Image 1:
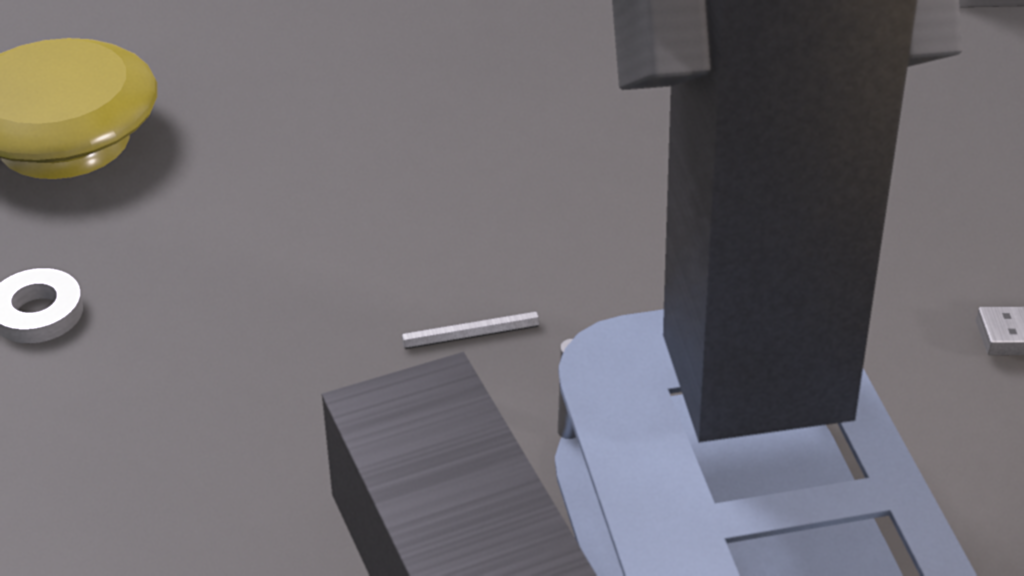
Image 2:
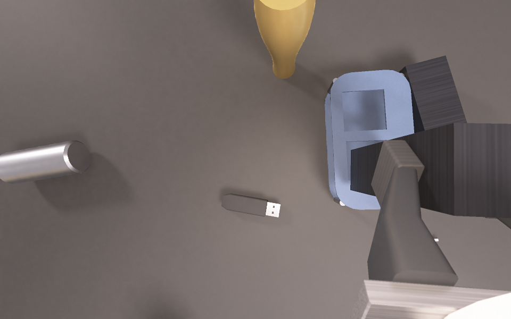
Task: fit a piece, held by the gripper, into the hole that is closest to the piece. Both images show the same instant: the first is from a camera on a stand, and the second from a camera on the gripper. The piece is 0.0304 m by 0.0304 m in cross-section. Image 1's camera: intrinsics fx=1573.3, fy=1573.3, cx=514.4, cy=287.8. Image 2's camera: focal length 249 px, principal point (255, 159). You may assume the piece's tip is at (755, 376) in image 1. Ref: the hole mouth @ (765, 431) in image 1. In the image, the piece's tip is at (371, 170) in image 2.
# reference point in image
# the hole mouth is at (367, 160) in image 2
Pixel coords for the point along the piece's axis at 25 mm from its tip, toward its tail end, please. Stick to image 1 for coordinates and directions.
(764, 279)
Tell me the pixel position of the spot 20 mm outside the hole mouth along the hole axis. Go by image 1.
(778, 358)
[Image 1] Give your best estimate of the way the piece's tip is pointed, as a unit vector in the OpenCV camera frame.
[0.04, 0.75, 0.65]
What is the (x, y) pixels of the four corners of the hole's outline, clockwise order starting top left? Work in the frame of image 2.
(345, 141), (386, 139), (389, 179), (348, 180)
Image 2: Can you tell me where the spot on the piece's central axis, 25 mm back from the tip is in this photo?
(386, 170)
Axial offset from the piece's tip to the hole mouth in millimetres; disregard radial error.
7.2 mm
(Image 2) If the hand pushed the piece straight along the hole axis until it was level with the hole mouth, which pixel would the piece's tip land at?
(368, 170)
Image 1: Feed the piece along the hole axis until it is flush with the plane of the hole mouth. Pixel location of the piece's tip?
(751, 402)
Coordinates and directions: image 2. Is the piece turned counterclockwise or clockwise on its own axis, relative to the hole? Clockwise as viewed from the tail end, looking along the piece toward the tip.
clockwise
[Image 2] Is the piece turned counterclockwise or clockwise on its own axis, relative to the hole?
clockwise
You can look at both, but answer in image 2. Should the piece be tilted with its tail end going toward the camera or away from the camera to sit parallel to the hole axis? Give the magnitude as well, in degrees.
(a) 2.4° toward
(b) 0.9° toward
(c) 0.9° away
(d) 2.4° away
a
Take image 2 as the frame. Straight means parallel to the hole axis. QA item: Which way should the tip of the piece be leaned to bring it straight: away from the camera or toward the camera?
The tip should be leaned 2.4° away from the camera.
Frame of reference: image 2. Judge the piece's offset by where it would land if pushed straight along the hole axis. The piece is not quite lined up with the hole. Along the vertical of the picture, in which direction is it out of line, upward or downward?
Downward
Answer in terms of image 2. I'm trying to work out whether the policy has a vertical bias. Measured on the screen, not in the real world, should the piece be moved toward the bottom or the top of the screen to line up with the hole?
Top
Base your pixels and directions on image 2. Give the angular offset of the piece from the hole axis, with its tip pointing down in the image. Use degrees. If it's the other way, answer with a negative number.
-1.6
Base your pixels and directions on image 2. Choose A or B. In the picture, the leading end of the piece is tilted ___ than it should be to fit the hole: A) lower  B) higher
B
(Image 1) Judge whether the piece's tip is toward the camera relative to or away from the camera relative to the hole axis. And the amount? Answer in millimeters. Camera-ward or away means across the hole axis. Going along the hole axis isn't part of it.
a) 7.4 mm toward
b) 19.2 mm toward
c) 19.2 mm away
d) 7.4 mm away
d
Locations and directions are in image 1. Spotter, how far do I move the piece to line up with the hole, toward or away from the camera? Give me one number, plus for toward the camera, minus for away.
+7.4 mm
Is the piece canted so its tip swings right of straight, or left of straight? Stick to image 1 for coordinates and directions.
Right
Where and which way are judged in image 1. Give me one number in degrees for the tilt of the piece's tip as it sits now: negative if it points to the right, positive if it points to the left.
-2.9°
